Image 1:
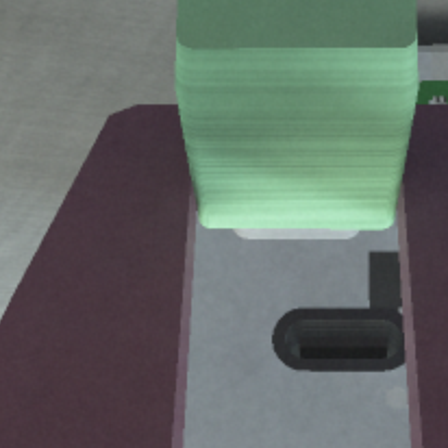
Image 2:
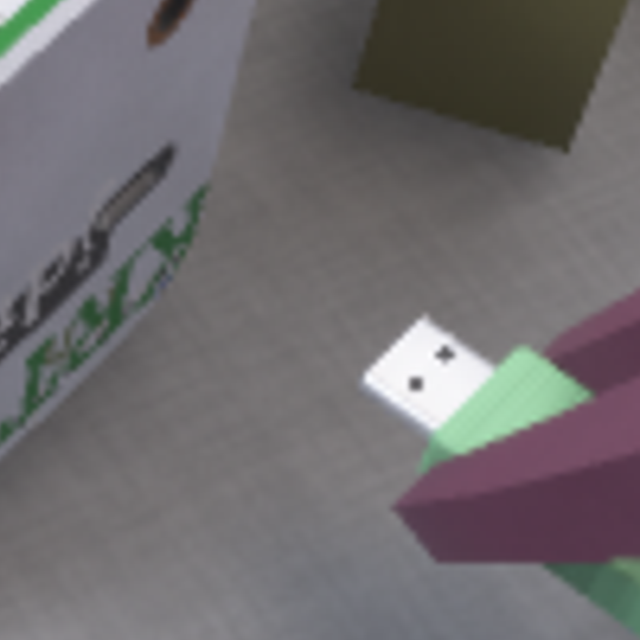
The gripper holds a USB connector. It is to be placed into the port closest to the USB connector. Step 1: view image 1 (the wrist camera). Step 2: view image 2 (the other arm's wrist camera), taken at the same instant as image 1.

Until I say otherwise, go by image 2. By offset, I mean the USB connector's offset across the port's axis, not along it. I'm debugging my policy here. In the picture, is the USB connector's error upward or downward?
Upward

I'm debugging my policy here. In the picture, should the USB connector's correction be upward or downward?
Downward

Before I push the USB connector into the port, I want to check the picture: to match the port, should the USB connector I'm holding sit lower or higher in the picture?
lower

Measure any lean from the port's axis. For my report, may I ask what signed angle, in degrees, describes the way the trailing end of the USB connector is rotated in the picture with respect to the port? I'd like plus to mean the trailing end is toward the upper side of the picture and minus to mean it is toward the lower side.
-2°

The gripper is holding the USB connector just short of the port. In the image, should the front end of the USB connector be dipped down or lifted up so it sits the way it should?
down

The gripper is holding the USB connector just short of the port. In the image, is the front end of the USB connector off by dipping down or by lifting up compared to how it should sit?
up

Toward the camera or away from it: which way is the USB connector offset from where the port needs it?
Away

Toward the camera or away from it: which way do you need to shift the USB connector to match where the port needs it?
Toward
